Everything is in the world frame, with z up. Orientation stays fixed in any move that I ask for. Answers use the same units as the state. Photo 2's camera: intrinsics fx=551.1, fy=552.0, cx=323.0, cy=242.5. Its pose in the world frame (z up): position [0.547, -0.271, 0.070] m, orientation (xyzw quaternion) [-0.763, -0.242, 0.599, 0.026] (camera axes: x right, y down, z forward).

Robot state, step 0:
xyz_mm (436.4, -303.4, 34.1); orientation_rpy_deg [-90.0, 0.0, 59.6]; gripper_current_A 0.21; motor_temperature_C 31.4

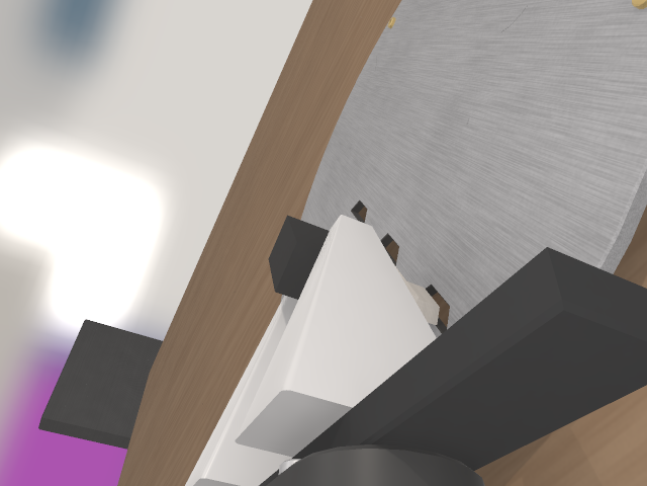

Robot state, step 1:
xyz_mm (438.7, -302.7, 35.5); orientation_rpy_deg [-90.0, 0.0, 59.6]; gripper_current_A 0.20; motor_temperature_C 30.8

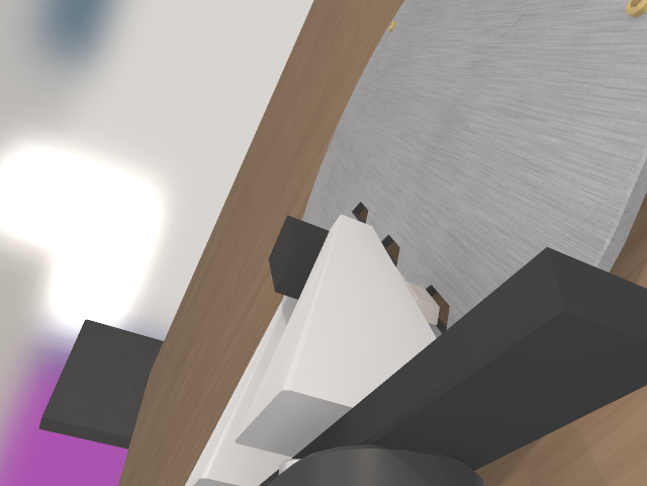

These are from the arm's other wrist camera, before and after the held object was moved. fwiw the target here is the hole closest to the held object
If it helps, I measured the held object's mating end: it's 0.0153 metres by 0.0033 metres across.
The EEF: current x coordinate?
438.7
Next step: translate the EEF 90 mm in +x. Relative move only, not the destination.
(90.0, 0.0, 0.0)
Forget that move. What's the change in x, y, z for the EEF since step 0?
(2.3, 0.7, 1.4)
